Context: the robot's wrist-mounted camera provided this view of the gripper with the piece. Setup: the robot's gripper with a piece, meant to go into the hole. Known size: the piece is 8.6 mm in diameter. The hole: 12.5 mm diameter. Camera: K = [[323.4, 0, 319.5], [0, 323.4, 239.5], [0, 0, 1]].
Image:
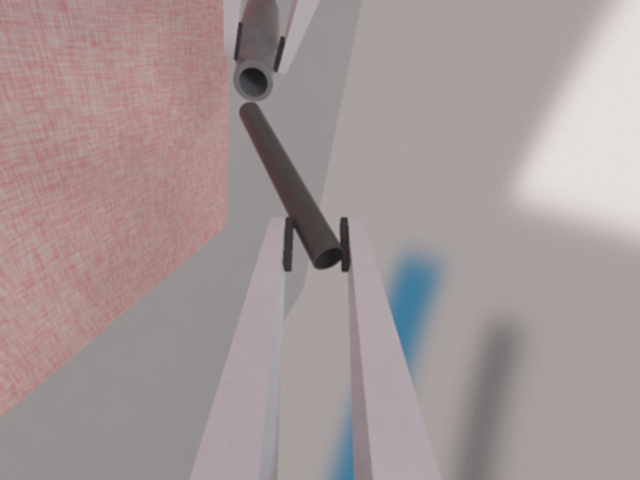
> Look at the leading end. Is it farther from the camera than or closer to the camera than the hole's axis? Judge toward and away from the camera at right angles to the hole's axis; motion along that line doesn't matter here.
farther

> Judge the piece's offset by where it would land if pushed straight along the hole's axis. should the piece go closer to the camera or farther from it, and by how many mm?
closer to the camera, 0.7 mm

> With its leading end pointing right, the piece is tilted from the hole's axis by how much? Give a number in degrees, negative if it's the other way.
-18
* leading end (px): (250, 112)
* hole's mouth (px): (253, 82)
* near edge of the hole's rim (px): (255, 67)
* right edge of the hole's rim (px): (267, 86)
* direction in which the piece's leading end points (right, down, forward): [-0.39, -0.71, 0.59]
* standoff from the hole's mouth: 27.0 mm
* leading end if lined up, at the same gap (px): (249, 111)
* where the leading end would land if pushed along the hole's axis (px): (253, 84)
